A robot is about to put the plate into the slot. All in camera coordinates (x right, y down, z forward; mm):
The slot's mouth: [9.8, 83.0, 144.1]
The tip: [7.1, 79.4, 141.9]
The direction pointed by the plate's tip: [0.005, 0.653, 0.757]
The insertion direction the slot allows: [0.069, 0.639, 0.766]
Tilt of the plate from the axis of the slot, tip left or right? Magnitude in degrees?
left, 4 degrees
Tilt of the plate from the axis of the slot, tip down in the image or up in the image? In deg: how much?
down, 1 degree
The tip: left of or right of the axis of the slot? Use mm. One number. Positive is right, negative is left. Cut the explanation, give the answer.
-2.4
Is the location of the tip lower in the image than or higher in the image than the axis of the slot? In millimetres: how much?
higher, 1.3 mm
